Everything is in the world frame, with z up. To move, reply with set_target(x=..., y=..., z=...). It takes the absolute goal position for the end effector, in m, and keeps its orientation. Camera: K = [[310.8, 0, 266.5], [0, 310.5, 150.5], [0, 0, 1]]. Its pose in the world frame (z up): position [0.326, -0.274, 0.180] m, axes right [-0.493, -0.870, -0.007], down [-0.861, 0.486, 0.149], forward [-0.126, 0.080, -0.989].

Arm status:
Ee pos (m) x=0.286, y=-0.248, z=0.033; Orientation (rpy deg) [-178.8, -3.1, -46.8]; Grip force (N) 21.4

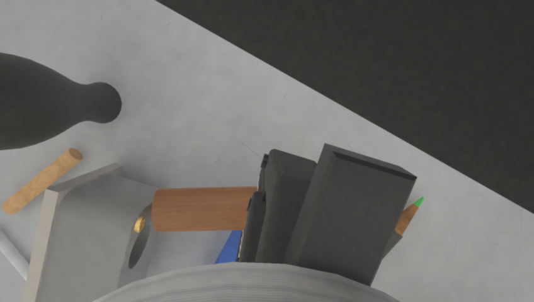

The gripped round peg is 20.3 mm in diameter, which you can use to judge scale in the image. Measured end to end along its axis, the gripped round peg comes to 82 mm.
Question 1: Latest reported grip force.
21.4 N
